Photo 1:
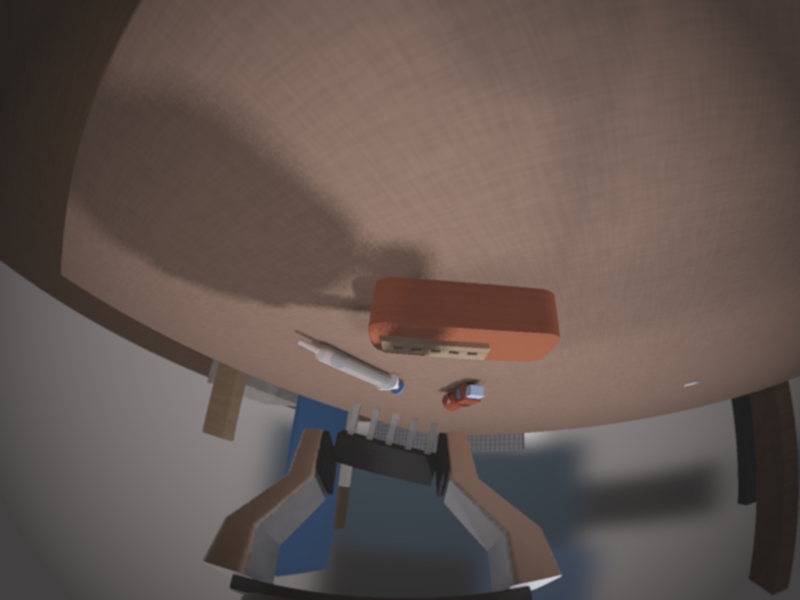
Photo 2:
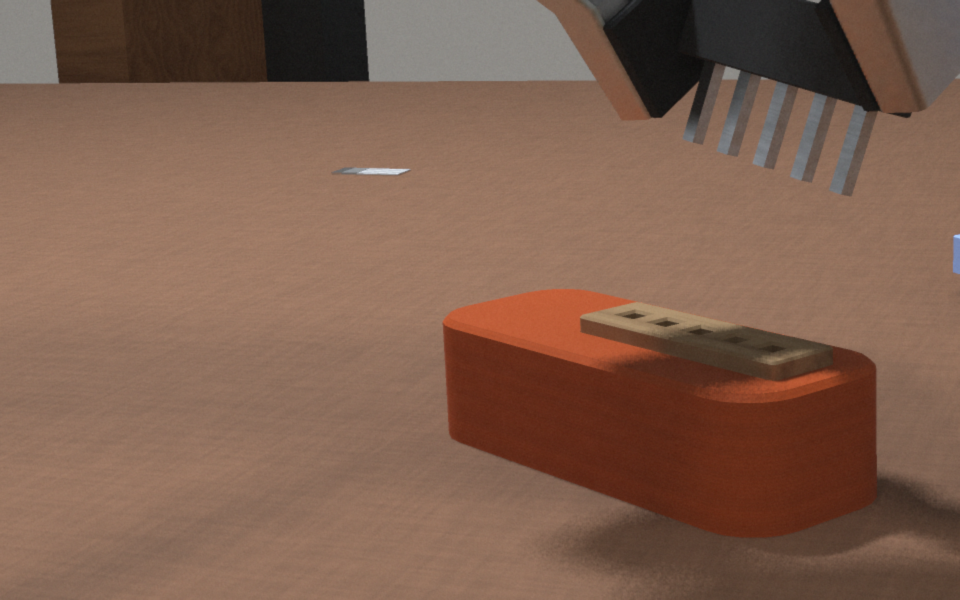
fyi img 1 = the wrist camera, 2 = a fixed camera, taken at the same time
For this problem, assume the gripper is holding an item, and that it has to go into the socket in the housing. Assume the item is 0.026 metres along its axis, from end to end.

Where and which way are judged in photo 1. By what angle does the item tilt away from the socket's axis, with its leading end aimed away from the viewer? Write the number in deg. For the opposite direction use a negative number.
-16
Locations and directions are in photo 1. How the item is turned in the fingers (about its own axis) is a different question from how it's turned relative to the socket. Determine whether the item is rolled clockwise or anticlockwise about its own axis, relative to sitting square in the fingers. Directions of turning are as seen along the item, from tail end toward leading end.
Anticlockwise
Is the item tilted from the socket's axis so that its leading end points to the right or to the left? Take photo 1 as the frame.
Right
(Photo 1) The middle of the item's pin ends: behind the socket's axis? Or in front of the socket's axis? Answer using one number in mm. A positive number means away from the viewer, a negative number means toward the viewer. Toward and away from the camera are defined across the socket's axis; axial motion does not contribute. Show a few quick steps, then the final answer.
Photo 1: leading end at (396, 414), socket at (434, 351)
Photo 2: leading end at (763, 166), socket at (700, 329)
Let g be the gap along the axis, d the offset away from photo 1's camera, and s the offset to the right in photo 1
s ≈ -13.7 mm
In photo 1 it looks 26.2 mm out along the axis: 0.94 g + 0.35 d + 0.02 s = 26.2
In photo 2 it looks 10.1 mm across the axis (right is positive): 0.72 d - 0.69 s = 10.1
Solving: g = 27.8 mm, d = 0.9 mm
So: 0.9
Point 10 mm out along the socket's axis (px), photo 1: (433, 374)
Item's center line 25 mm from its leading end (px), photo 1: (381, 470)
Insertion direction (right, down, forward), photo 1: [0.10, -0.87, 0.49]
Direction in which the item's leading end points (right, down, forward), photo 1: [0.24, -0.95, 0.22]
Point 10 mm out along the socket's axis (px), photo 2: (698, 269)
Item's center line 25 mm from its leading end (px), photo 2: (811, 6)
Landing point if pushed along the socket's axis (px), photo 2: (765, 343)
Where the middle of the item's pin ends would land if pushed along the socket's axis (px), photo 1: (402, 350)
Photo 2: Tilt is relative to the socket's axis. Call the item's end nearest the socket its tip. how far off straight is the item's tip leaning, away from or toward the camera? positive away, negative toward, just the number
-5°
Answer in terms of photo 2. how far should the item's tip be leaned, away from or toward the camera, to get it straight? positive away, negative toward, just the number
+5°
